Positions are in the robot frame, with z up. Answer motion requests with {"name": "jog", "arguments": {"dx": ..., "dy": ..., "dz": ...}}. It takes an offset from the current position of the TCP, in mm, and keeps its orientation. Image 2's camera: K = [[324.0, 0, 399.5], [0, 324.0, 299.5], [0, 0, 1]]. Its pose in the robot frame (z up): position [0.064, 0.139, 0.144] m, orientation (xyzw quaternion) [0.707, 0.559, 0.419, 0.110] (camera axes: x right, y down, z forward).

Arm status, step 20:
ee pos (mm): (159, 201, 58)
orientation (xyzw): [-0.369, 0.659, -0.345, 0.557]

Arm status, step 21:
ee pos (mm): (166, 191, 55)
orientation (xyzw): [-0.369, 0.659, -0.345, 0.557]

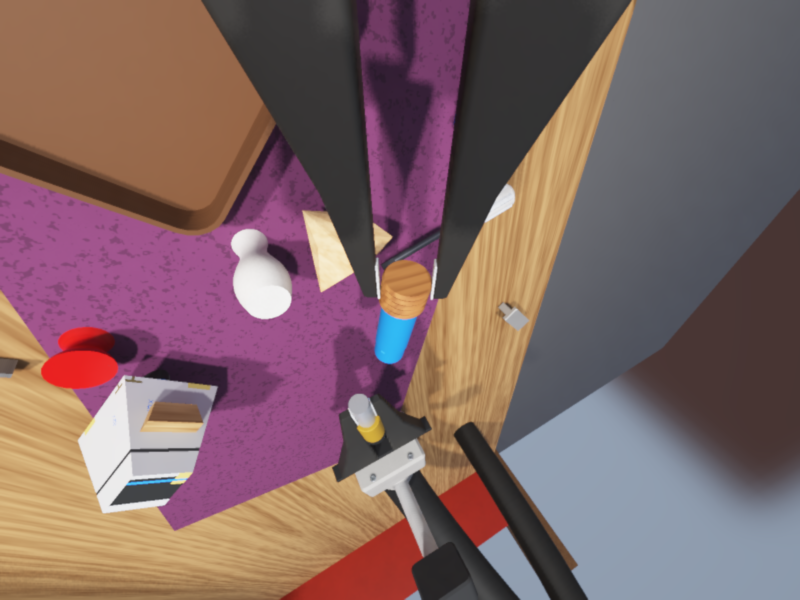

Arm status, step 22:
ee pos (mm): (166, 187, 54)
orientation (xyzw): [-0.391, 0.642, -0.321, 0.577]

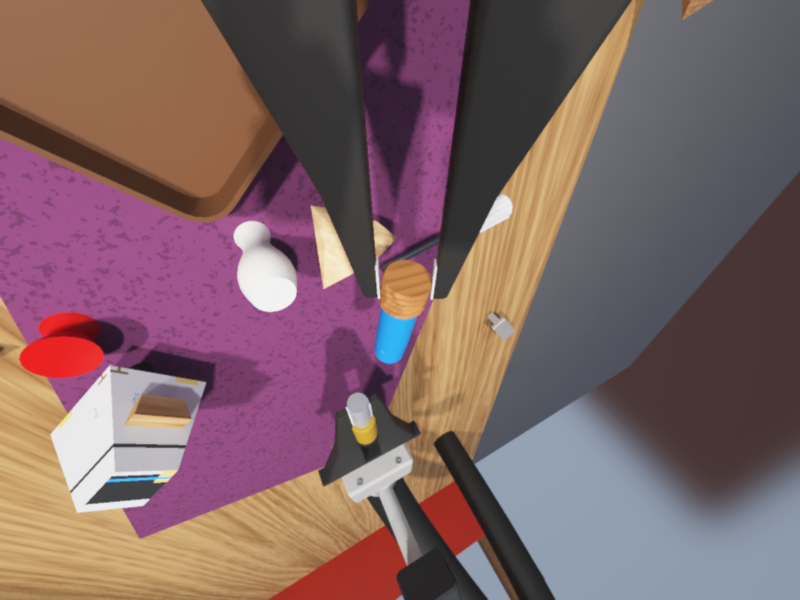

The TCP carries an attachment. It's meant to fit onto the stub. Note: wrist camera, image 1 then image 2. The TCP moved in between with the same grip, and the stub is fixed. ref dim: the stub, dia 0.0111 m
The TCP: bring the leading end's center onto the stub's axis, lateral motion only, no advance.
{"name": "jog", "arguments": {"dx": 3, "dy": -28, "dz": 18}}
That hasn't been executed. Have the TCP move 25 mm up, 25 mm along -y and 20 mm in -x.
{"name": "jog", "arguments": {"dx": -20, "dy": -25, "dz": 25}}
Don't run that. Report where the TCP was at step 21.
(166, 191, 55)
